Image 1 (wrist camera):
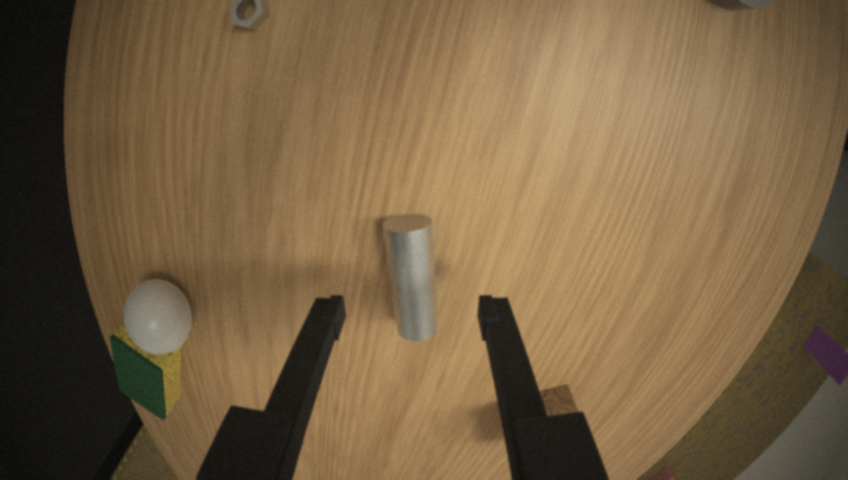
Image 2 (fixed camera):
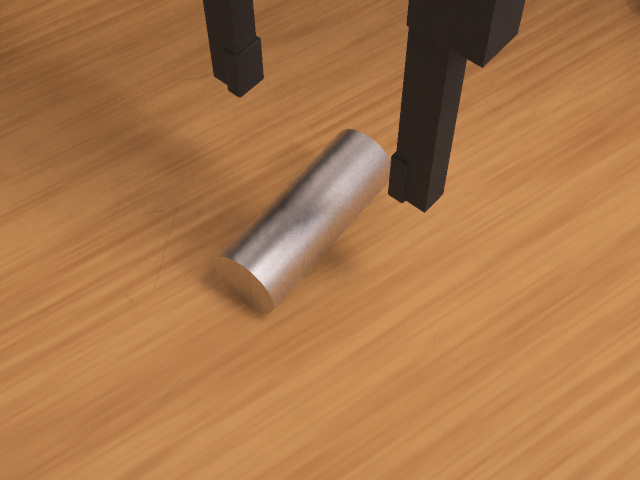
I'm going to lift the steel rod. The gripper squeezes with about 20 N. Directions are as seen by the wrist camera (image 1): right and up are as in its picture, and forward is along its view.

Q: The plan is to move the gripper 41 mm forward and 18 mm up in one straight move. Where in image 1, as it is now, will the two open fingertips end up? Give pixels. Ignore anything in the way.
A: (360, 262) and (468, 261)

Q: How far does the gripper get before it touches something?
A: All the way

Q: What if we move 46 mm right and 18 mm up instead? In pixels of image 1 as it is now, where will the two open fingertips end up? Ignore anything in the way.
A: (442, 269) and (569, 267)

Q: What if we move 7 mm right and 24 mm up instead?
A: (358, 254) and (493, 253)

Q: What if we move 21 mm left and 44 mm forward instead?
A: (328, 291) and (431, 291)

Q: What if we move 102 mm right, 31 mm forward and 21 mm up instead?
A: (536, 257) and (627, 255)
